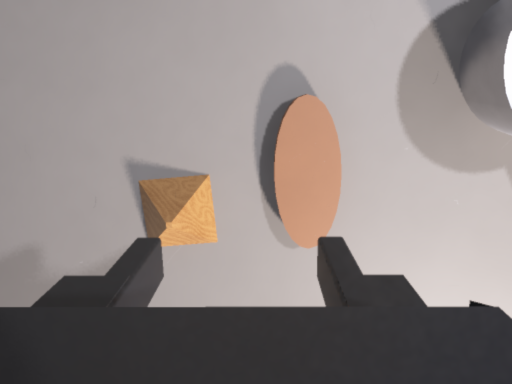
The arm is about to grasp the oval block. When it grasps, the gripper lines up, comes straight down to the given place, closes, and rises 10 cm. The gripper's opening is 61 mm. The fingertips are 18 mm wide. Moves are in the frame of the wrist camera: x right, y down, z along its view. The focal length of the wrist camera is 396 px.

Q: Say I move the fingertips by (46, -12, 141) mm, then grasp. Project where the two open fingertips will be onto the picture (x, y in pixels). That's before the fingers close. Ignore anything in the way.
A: (267, 210) and (348, 209)

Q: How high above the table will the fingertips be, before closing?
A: 9 mm

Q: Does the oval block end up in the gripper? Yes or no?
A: Yes

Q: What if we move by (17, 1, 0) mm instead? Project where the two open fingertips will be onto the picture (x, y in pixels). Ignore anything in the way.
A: (206, 260) and (359, 259)

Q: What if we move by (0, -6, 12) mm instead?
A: (170, 239) and (312, 238)

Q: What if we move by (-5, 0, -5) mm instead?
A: (146, 259) and (304, 258)

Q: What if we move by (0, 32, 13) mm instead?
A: (170, 326) and (312, 326)

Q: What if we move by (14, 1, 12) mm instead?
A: (202, 253) and (344, 253)

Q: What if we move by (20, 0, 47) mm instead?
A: (223, 242) and (341, 241)

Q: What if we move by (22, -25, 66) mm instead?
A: (230, 193) and (338, 193)

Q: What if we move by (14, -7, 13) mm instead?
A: (204, 234) and (345, 234)
